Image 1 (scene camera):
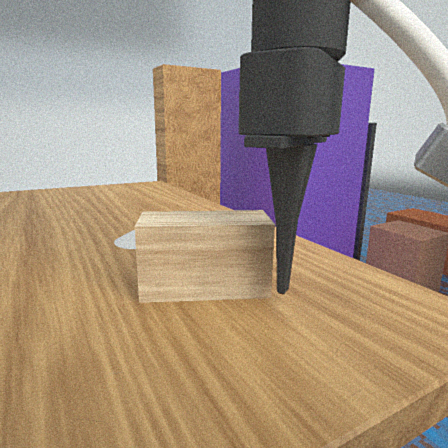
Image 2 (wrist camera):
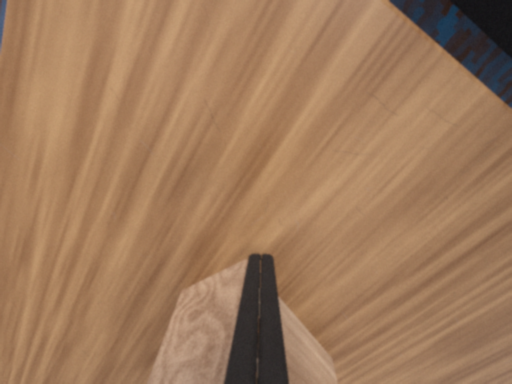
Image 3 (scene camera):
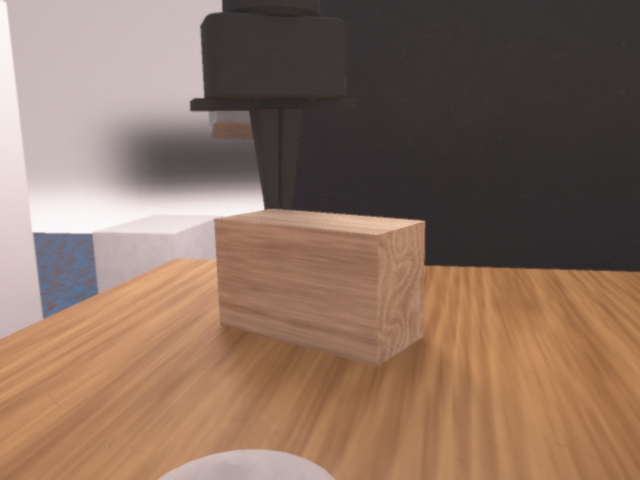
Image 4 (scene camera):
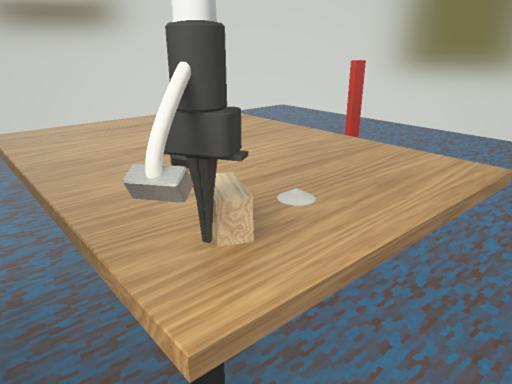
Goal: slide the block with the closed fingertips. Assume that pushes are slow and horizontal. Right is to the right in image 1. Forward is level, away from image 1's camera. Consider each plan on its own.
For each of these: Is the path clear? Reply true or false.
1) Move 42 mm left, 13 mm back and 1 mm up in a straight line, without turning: true
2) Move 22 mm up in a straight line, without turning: true
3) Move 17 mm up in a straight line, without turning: true
